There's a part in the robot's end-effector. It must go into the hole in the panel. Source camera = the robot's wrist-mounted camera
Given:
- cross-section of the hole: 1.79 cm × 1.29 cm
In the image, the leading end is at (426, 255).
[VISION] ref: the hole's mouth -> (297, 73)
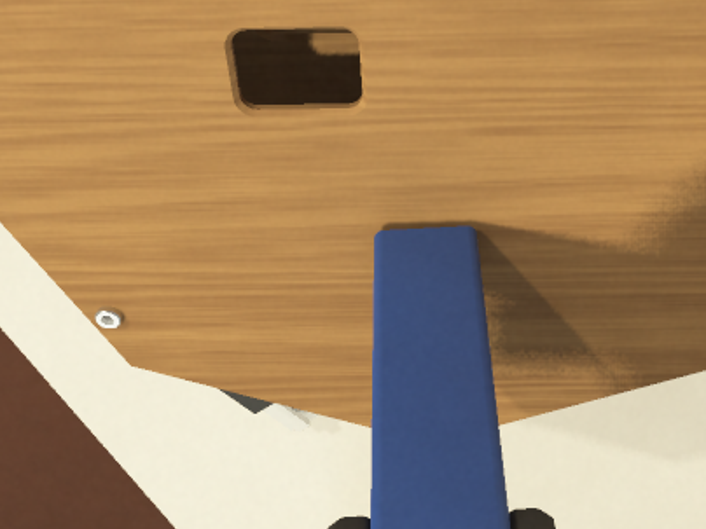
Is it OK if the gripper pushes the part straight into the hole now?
No. Tilt the part's tail end 4° away from the viewer, pivoting on its leading end. Shift the part 22 mm to the left and 30 mm toward the viewer. Then slide it straight in.
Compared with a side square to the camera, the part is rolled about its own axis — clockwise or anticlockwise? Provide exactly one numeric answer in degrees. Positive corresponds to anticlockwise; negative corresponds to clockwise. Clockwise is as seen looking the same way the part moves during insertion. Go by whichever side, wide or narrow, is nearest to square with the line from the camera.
0
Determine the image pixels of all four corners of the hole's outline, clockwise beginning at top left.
(227, 33), (357, 31), (363, 111), (240, 112)
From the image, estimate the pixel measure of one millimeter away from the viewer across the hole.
6.1
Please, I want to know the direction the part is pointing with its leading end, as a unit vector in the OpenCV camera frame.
[-0.02, -0.63, 0.78]
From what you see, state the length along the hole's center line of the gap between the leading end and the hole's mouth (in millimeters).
2 mm
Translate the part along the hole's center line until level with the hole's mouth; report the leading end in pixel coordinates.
(426, 247)
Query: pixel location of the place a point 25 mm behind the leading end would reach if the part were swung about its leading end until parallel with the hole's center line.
(424, 369)
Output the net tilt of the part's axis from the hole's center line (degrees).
5°
